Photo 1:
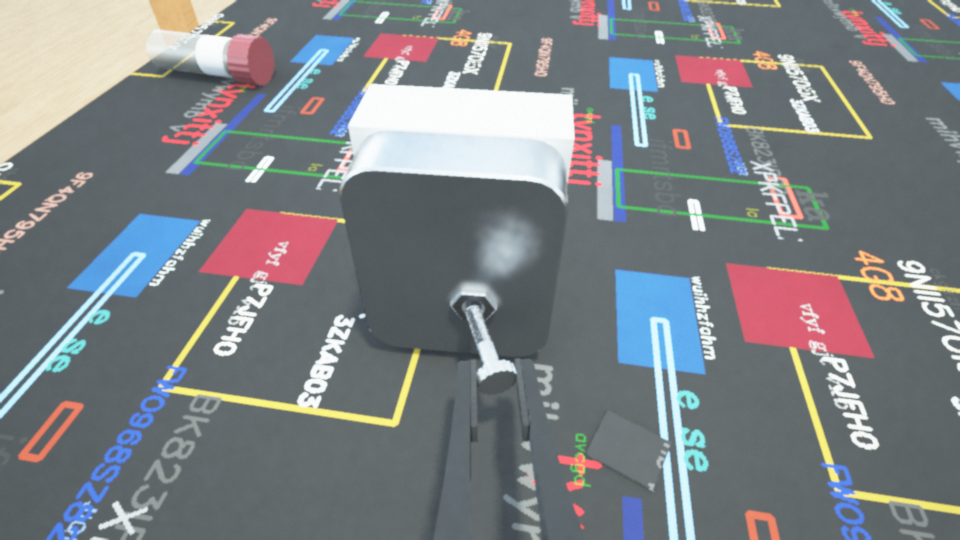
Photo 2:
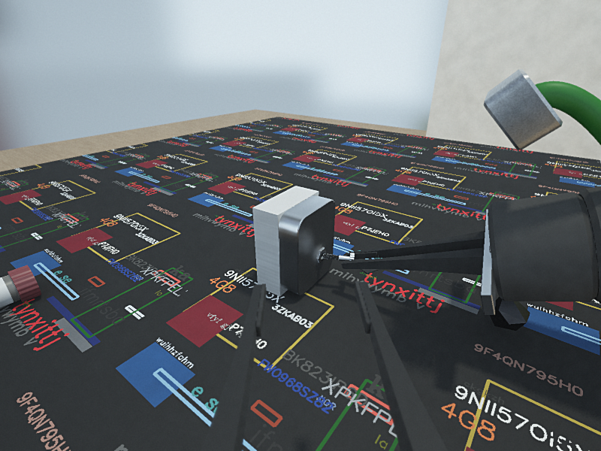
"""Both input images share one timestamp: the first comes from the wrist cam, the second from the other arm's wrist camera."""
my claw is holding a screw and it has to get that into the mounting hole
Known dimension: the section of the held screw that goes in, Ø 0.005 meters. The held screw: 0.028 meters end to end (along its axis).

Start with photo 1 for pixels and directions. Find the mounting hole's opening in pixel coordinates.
(473, 308)

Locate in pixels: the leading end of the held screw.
(472, 310)

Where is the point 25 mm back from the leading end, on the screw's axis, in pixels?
(495, 374)

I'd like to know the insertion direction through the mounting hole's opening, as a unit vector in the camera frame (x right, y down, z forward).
[0.10, -0.70, 0.71]

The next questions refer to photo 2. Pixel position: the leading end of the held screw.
(323, 255)

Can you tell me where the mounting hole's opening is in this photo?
(322, 255)

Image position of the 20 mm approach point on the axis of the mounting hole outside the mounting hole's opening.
(341, 262)

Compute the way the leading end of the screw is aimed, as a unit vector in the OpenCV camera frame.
[-0.98, -0.11, 0.19]

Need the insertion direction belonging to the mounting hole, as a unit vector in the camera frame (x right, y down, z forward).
[-0.83, -0.25, 0.49]

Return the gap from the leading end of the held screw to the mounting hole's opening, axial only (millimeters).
1.0 mm

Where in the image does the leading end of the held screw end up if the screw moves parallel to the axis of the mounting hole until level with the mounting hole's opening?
(322, 255)

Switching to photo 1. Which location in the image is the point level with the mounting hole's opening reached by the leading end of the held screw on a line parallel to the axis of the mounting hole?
(472, 308)

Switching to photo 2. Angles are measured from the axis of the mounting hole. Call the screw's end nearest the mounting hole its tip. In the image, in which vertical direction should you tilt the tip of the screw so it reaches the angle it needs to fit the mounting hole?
Up

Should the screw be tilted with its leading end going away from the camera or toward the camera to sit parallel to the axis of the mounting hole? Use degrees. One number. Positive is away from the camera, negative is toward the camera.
17.9

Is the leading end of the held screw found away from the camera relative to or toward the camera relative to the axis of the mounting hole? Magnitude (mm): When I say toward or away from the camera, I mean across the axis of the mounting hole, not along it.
Toward, 0.1 mm

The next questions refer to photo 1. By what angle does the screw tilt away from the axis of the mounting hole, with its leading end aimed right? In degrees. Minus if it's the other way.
-21.1
